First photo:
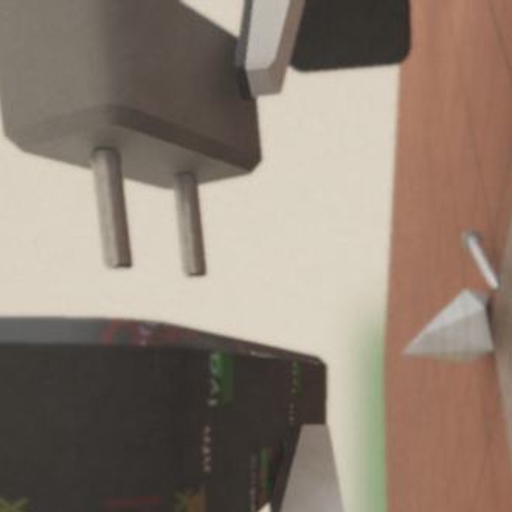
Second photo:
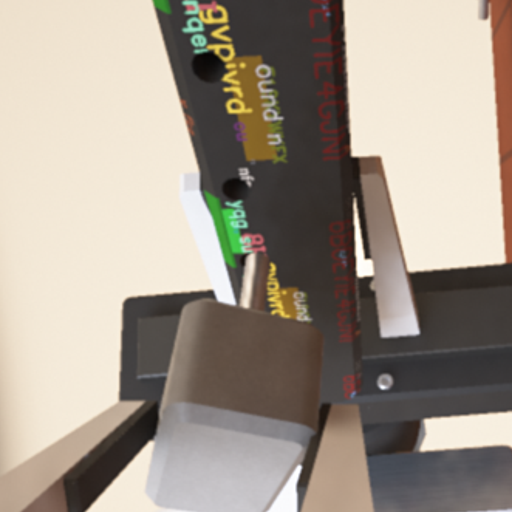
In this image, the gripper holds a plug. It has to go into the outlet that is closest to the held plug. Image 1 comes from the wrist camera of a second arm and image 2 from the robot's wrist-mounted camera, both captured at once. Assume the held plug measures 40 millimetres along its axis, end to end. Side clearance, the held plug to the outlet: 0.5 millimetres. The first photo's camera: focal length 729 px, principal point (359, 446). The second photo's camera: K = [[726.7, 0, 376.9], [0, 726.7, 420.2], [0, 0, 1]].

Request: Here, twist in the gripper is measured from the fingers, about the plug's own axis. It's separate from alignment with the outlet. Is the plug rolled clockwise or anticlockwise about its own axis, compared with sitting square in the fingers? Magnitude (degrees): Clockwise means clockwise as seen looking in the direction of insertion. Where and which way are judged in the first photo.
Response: clockwise, 21.1°
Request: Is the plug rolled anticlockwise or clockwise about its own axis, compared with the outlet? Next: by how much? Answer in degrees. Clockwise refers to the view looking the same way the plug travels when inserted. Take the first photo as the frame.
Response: clockwise, 21.1°
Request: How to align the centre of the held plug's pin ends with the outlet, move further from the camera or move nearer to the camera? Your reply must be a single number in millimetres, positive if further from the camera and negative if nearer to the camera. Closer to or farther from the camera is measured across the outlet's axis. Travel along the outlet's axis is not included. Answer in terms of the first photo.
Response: 5
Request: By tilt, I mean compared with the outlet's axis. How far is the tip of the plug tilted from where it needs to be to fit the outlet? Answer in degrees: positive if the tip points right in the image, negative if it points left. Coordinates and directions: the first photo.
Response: +5.5°
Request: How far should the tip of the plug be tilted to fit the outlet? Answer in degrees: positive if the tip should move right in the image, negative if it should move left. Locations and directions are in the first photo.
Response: -5.5°
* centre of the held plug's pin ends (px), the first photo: (159, 273)
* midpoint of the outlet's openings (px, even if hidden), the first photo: (169, 345)
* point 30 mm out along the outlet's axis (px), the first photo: (167, 167)
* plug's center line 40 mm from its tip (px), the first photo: (131, 16)
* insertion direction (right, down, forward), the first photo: [-0.02, 0.99, 0.10]
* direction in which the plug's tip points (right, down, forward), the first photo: [0.08, 0.99, 0.12]
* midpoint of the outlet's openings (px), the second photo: (245, 227)
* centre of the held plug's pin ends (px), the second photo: (248, 289)
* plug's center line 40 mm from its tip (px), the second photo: (222, 477)
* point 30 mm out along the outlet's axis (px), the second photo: (240, 350)
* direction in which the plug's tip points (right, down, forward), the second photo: [0.02, -0.87, 0.49]
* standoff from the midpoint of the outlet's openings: 12 mm
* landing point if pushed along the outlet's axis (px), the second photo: (249, 246)
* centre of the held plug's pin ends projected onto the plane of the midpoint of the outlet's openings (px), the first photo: (160, 344)
